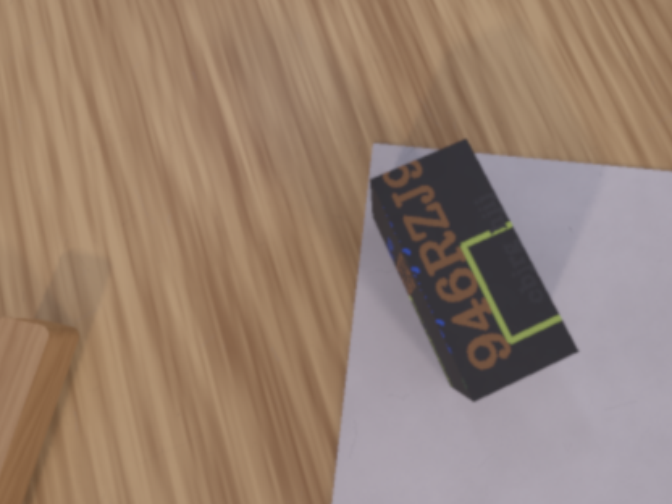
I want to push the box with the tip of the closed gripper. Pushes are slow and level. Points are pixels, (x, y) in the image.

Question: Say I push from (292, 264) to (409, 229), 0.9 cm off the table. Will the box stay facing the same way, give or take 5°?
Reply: No.
